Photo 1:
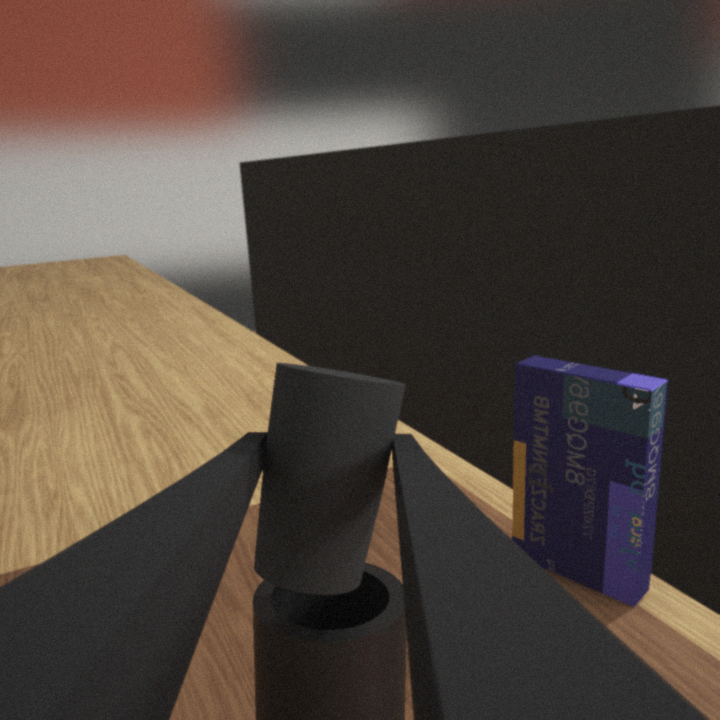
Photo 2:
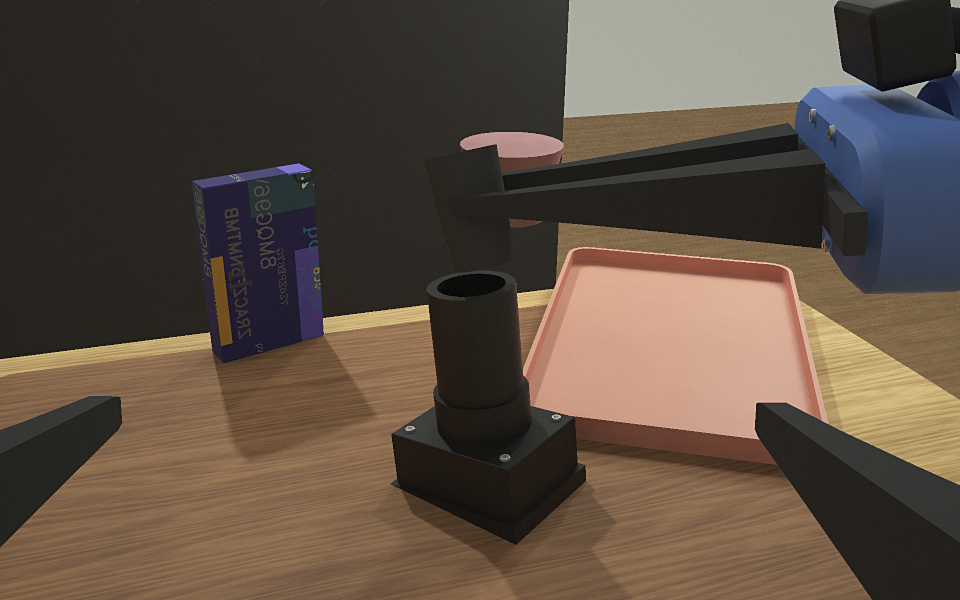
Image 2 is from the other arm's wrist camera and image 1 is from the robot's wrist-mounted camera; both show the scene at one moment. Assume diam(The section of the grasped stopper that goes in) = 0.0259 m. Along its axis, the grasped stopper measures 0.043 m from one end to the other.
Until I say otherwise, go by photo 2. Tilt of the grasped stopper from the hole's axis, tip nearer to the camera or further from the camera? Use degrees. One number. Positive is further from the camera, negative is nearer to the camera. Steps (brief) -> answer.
If it were straight, the grasped stopper would be seen about 72° from end-on
It's seen about 83° from end-on
Its tail end leans 83 - 72 = 11° further from the camera, so its tip points nearer to the camera
Answer: -11
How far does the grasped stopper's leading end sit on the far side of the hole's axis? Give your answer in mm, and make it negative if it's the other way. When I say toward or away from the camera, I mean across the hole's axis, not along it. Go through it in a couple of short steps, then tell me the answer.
Photo 2: tip at (485, 265), hole at (471, 284)
Photo 1: tip at (307, 572), hole at (330, 595)
Let g be the gap along the axis, d the offset away from photo 2's camera, and s the offset to the right in photo 2
s ≈ 5.9 mm
In photo 2 it looks 6.9 mm out along the axis: 0.95 g + 0.32 d = 6.9
In photo 1 it looks -4.8 mm across the axis (right is positive): 0.99 d + 0.14 s = -4.8
Solving: g = 9.2 mm, d = -5.7 mm
Answer: -5.7
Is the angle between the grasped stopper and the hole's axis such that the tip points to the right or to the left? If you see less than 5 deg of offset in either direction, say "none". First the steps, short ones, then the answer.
Tip at (485, 265)
30 mm back along its center line: (467, 186)
If it were straight, that would be at (478, 186)
The difference has a component of 10.4 px to the left
At about 2.73 px/mm, that's 10.4 / 2.73 = 3.8 mm
Its tail end leans asin(3.8 / 30) = 7° that way, so its tip points to the right
Answer: Right
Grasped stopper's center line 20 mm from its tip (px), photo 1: (323, 479)
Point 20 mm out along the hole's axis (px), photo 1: (330, 511)
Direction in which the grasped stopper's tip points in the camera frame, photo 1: [-0.17, 0.99, 0.02]
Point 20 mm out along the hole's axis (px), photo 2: (466, 234)
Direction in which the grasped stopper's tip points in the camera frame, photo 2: [0.22, 0.96, 0.15]
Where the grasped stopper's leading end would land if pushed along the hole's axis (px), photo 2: (487, 288)
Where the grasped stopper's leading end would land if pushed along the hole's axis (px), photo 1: (307, 612)
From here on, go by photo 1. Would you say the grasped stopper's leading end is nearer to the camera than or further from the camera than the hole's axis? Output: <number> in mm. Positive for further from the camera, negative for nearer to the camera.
-6.5
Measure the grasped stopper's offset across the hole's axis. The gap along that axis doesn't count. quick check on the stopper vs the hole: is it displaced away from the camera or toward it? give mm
toward the camera, 6.5 mm
